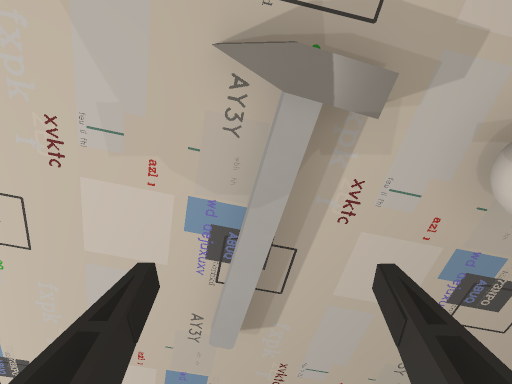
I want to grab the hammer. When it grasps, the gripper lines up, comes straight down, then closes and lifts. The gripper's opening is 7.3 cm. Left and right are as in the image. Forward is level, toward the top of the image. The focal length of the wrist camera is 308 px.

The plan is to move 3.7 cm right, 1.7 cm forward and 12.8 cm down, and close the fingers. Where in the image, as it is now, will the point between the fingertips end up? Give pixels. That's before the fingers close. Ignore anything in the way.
(319, 124)

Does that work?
Yes

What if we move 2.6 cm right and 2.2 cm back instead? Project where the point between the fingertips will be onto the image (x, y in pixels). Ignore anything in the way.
(335, 321)

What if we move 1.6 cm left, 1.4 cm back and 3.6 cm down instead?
(229, 243)
